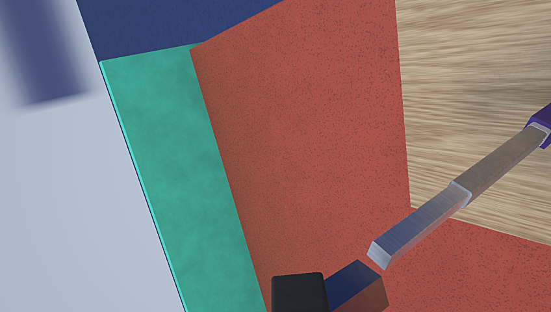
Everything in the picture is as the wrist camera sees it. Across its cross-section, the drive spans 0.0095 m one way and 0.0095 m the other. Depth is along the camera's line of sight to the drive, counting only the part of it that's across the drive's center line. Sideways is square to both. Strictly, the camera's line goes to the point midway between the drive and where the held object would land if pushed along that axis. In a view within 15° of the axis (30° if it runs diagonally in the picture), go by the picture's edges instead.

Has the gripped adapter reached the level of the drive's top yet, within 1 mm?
No
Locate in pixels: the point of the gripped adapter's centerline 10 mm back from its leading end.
(348, 298)
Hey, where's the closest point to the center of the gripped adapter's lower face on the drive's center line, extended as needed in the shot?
(361, 269)
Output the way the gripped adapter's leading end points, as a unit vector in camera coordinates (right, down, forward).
[0.78, -0.23, 0.59]
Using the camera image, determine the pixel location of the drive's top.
(378, 255)
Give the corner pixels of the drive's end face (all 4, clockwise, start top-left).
(372, 240), (391, 256), (384, 271), (366, 254)
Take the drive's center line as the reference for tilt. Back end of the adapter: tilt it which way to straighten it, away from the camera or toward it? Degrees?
Away from the camera, 5.1°
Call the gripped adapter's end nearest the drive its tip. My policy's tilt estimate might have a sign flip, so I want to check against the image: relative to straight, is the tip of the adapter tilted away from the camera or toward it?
The tip is tilted away from the camera.
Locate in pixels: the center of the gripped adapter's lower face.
(365, 286)
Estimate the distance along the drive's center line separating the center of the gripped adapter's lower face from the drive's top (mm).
11.0
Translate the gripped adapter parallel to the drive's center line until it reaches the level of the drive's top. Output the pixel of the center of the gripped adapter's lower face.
(382, 272)
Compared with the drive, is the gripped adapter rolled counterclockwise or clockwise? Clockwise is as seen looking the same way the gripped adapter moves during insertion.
Counterclockwise
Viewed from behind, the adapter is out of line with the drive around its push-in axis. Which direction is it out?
Counterclockwise
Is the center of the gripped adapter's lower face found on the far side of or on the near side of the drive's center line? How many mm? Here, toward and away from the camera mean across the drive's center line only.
4.9 mm to the far side
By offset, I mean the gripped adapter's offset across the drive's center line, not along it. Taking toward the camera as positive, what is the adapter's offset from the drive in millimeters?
-4.9 mm
